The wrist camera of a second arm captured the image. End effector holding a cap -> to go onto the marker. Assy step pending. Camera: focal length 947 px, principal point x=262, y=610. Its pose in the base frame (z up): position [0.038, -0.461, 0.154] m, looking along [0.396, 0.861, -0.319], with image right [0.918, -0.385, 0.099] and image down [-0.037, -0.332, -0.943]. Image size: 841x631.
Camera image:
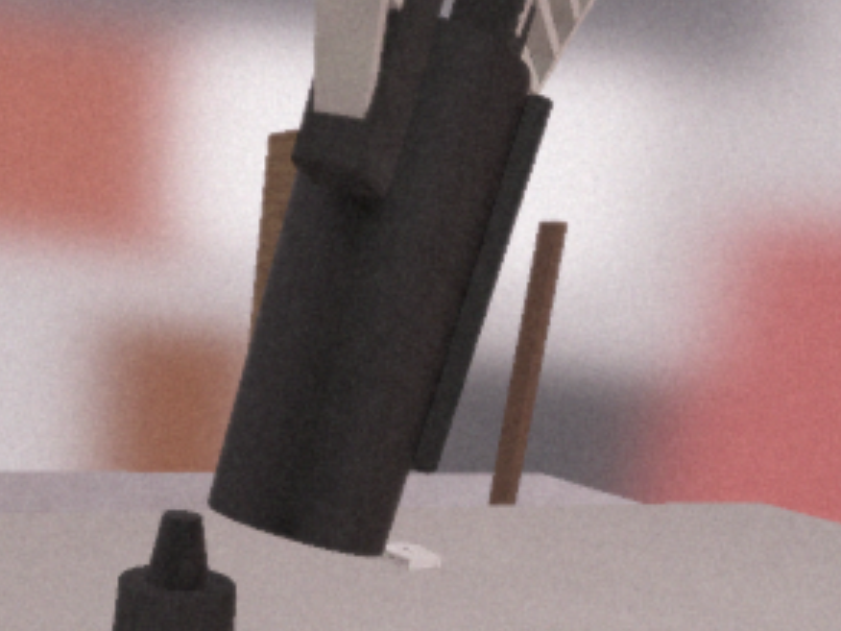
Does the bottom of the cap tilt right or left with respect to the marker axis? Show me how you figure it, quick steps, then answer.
Bottom at x=294, y=529
30 mm back along its center line: x=380, y=236
If it were straight, that would be at x=329, y=221
The difference has a component of 54.7 px right
At about 10.34 px/mm, that's 54.7 / 10.34 = 5.3 mm
Its top leans asin(5.3 / 30) = 10° that way, so its bottom points left
Answer: left

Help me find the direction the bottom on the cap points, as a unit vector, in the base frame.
[-0.20, -0.03, -0.98]

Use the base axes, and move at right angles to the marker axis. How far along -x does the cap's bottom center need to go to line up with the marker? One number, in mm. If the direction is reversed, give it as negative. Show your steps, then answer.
Move right ≈ -12.4 mm, along [0.92, -0.38, 0.00]
Move to the far side ≈ 10.4 mm, along [0.38, 0.92, 0.00]
x: -12.4 × 0.92 + 10.4 × 0.38 = -7.5 mm
Answer: 7.5

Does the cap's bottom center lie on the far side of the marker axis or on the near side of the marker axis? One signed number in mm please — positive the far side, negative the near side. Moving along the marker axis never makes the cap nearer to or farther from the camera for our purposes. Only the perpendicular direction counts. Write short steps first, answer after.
Bottom at x=294, y=529, marker at x=182, y=514
Gap along the axis ≈ 2.0 mm
Pushed straight on, it lands at x=292, y=548
Its miss has a component of 22.7 px to the near side
Scale that way ≈ 2.19 px/mm
Offset = 22.7 / 2.19 = 10.4 mm
Answer: -10.4

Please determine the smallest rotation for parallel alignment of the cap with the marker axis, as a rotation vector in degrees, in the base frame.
[2, -12, 0]

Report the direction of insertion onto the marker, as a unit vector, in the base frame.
[0.00, 0.00, -1.00]

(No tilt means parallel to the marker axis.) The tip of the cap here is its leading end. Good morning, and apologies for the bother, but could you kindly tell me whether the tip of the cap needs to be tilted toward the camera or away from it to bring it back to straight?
Away

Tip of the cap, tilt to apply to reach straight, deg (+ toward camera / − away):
-6°
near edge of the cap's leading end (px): x=301, y=543
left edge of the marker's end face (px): x=162, y=512
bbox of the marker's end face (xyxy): [162, 510, 202, 519]
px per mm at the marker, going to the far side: 2.1
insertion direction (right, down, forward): [-0.10, 0.94, 0.32]
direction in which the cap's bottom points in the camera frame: [-0.27, 0.94, 0.21]
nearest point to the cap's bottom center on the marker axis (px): x=184, y=497
